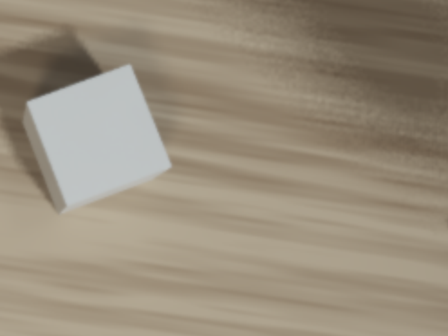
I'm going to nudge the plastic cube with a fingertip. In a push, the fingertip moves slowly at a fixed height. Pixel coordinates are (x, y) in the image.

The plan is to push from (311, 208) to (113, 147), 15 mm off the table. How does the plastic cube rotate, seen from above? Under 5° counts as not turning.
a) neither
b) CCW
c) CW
c
